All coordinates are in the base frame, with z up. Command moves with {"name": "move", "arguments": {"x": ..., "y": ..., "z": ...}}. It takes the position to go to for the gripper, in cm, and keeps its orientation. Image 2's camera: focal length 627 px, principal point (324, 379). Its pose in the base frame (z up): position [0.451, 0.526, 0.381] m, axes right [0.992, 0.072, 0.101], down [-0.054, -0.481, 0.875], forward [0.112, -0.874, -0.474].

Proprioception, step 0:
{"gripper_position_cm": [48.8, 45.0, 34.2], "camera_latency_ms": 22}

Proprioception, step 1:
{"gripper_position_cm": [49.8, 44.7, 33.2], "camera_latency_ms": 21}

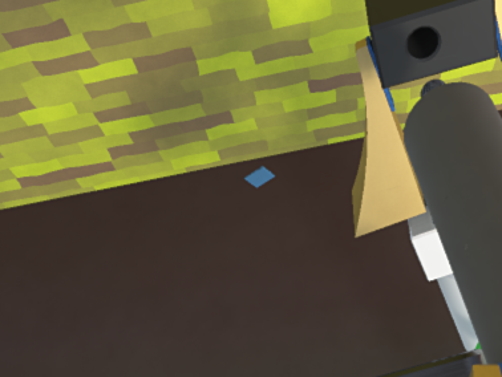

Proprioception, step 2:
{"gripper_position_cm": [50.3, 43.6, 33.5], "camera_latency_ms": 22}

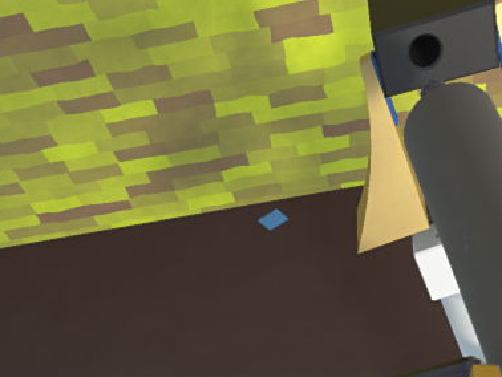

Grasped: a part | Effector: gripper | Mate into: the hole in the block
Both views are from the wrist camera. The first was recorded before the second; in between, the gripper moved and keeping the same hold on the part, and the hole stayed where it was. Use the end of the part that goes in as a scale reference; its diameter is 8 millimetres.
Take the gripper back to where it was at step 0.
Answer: {"name": "move", "arguments": {"x": 48.8, "y": 45.0, "z": 34.2}}

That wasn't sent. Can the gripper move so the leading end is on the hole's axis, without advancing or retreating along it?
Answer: {"name": "move", "arguments": {"x": 50.3, "y": 43.7, "z": 33.5}}

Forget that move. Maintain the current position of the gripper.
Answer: {"name": "move", "arguments": {"x": 50.3, "y": 43.6, "z": 33.5}}
